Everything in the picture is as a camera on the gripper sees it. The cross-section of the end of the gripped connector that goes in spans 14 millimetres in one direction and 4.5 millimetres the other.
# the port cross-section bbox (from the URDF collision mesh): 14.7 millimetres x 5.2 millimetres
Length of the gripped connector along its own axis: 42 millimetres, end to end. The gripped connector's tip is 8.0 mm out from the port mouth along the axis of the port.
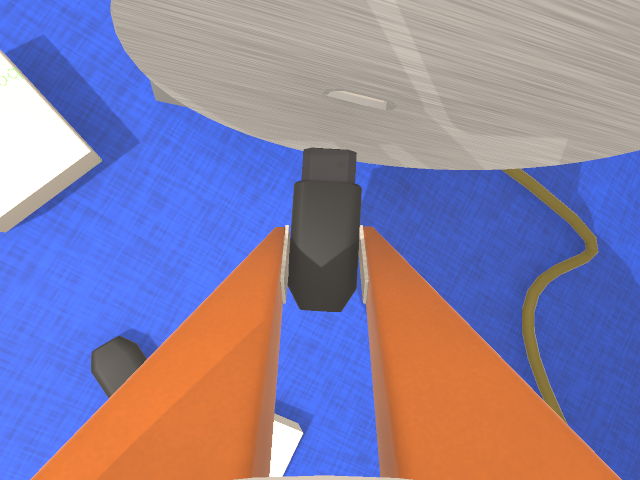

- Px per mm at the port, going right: 4.5
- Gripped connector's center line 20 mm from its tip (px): [325, 226]
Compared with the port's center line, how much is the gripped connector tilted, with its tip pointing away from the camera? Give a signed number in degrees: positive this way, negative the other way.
3
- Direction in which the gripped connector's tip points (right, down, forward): [0.06, -0.99, 0.09]
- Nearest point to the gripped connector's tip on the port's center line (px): [356, 134]
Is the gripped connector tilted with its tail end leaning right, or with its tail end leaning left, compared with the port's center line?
Right
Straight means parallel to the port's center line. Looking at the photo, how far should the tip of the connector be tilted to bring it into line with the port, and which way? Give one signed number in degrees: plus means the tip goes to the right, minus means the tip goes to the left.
4°
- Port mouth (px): [361, 99]
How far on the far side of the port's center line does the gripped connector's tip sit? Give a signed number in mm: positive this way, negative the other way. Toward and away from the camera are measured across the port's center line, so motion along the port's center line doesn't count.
17
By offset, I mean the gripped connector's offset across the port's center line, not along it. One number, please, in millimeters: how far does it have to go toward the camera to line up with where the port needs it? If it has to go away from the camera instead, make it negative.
+17 mm
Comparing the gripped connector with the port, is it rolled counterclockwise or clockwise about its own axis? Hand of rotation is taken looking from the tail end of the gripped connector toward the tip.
Counterclockwise
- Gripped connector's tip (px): [330, 150]
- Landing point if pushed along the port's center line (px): [334, 121]
